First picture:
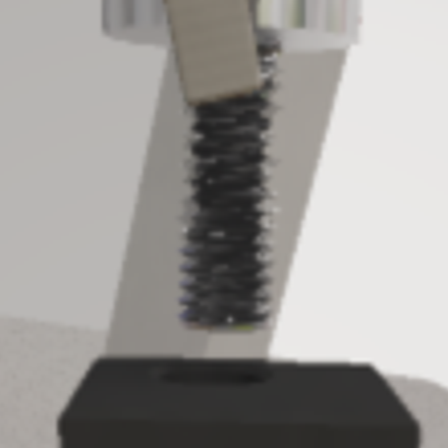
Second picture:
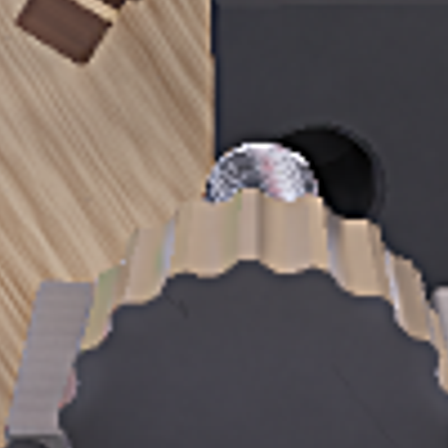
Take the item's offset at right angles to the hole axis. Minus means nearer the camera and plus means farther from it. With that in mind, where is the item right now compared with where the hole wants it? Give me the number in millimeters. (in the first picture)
+8 mm
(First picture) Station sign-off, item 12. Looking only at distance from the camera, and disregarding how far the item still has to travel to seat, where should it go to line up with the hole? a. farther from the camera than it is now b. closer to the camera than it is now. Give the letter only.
b
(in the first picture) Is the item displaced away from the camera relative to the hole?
Yes
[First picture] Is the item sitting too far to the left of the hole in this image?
No
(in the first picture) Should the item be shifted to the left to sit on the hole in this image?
Yes
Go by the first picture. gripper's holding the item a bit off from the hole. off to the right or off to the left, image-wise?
to the right
